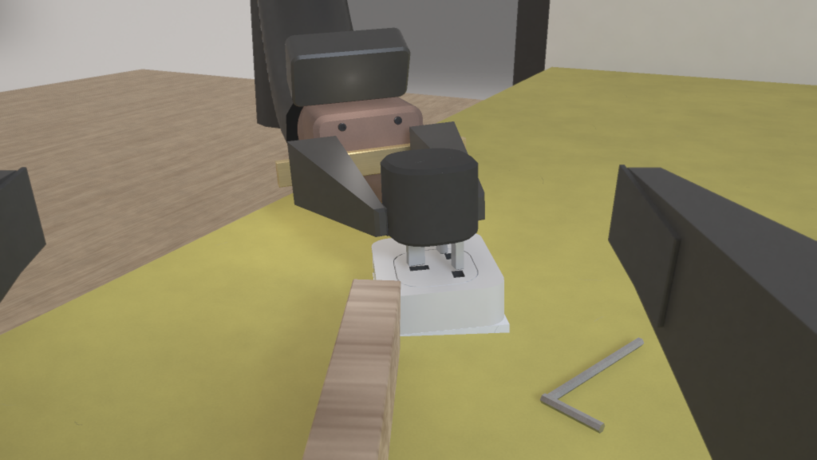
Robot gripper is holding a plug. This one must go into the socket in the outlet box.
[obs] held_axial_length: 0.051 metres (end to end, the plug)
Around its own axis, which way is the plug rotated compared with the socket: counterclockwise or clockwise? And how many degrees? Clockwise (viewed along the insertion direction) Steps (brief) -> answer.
Across its tip, its midline runs from (407, 265) to (453, 258)
Matched to the socket, that would run from (406, 263) to (454, 260)
So it's rolled about 11° counterclockwise
Answer: counterclockwise, 11°
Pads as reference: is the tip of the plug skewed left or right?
left
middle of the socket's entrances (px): (434, 266)
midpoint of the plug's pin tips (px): (430, 262)
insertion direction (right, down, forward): [0.06, 0.93, 0.35]
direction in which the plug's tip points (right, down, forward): [0.03, 0.94, 0.33]
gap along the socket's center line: 2.3 mm
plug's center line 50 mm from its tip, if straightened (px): (426, 161)
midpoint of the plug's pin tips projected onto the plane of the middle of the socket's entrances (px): (431, 266)
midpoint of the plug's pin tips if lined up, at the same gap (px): (434, 262)
